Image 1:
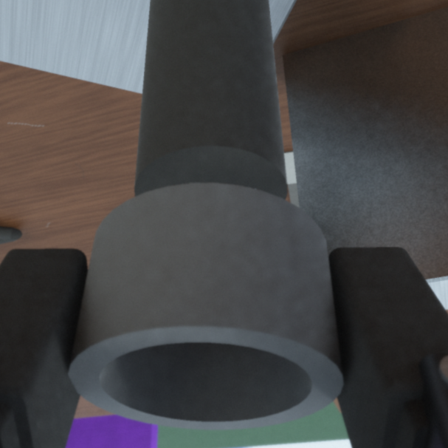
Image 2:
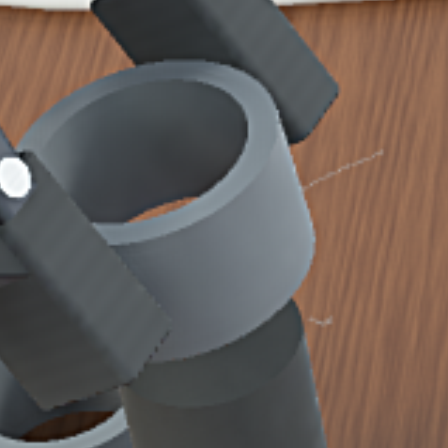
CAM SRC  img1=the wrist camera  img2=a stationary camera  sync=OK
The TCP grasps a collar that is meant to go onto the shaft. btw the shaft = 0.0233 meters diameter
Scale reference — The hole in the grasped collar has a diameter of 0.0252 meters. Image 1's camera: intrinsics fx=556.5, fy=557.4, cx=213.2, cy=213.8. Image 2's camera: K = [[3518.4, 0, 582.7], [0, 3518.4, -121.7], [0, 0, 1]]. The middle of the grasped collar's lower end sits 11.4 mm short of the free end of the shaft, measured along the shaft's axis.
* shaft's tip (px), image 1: (211, 195)
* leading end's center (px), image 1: (210, 257)
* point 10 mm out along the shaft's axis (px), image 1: (211, 252)
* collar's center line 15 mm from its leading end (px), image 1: (206, 359)
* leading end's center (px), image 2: (182, 267)
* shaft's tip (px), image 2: (207, 338)
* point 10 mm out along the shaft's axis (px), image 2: (193, 277)
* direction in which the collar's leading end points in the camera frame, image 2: [0.19, 0.80, 0.58]
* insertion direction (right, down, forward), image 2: [0.10, 0.81, 0.58]
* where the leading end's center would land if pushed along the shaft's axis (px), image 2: (198, 337)
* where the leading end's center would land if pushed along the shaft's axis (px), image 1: (209, 191)
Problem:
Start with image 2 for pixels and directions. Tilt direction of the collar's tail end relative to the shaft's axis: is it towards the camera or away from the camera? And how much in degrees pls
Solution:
away, 1.2°
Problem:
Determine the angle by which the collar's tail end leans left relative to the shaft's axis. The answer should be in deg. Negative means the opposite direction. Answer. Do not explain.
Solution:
5.1
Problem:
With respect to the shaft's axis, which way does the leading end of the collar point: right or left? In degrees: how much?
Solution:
right, 5.1°
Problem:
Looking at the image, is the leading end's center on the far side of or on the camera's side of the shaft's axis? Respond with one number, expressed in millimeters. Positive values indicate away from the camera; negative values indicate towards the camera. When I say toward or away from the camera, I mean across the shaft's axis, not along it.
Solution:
0.5
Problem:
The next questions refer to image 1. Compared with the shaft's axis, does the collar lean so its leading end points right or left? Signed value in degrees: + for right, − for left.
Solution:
2.0
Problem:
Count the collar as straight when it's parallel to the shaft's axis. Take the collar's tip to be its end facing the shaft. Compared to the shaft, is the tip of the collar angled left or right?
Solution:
Right.
